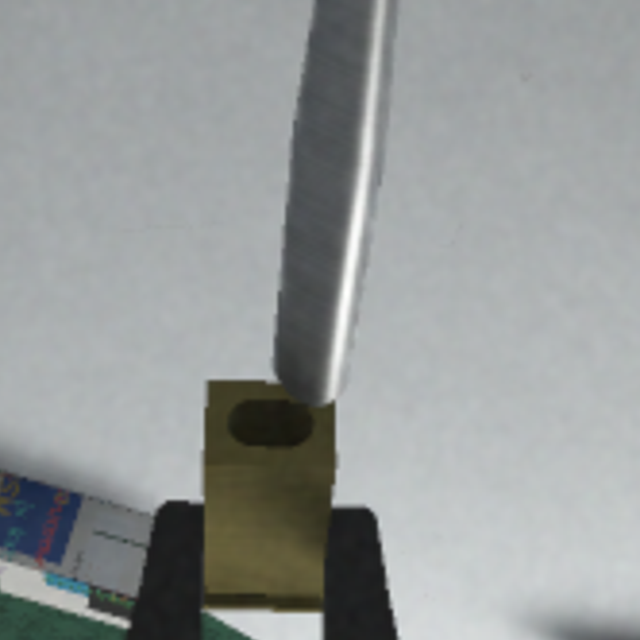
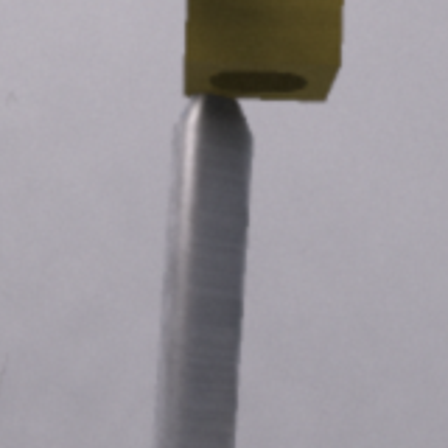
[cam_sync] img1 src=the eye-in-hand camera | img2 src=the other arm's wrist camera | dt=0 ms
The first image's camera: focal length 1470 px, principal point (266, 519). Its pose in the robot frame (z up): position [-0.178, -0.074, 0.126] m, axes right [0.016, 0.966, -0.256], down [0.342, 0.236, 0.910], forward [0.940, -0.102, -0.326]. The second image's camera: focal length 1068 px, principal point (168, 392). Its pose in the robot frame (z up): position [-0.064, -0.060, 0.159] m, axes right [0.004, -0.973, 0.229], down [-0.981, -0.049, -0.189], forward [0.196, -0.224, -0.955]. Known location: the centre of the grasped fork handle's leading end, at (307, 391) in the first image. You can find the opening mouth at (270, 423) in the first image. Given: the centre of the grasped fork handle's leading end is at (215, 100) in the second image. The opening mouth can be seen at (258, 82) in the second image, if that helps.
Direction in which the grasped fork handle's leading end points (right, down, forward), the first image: [-0.05, 0.49, 0.87]

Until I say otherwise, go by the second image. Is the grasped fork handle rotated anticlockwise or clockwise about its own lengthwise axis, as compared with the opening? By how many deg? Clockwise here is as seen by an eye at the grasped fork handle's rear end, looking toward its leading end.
Clockwise, 30 degrees

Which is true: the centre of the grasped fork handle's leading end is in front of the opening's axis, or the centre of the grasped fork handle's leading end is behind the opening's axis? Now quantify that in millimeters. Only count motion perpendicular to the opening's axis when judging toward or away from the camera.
Behind, 4.2 mm

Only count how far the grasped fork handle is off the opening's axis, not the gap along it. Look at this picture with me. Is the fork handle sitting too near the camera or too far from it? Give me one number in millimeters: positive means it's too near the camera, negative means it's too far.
-4.2 mm
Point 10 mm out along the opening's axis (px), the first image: (272, 378)
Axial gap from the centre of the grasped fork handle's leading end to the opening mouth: 0.9 mm
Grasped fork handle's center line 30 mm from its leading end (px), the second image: (199, 356)

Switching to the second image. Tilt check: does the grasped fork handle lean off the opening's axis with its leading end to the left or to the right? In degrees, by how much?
Right, 1 degree
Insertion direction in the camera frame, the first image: [-0.03, 0.49, 0.87]
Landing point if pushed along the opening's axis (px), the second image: (215, 93)
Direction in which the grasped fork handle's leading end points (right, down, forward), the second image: [0.06, -1.00, 0.03]
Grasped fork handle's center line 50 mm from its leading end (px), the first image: (343, 104)
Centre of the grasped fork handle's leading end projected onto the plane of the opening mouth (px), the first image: (307, 395)
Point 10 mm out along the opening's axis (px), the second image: (254, 170)

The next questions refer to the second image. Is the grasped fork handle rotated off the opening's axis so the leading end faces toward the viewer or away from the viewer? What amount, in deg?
0 degrees
